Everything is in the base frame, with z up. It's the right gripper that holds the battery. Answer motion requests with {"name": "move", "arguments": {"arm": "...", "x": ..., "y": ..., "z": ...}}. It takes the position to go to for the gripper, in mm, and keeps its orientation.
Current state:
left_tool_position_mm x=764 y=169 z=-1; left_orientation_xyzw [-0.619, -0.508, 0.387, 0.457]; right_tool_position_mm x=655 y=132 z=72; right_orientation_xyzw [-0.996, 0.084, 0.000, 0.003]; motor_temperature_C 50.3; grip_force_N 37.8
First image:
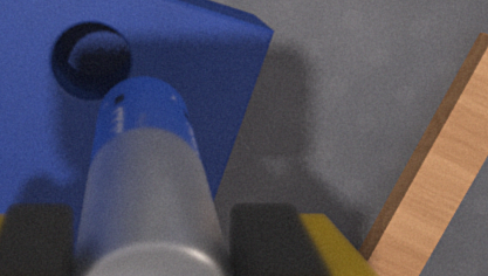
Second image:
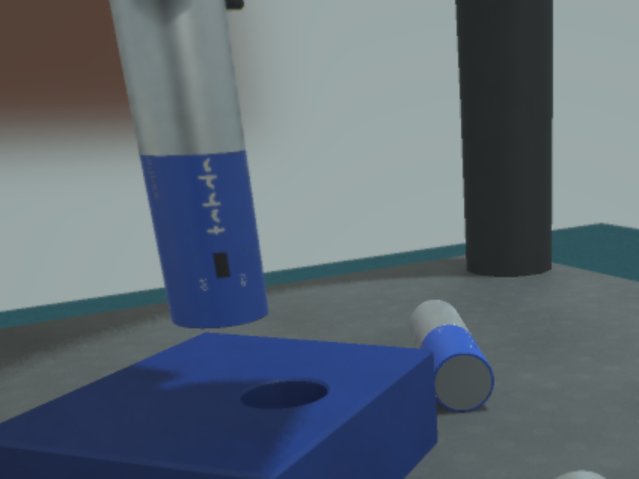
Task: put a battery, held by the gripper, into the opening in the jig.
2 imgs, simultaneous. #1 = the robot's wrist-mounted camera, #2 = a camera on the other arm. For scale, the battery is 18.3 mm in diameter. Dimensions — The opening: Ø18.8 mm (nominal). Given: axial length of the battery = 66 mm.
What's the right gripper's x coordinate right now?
655
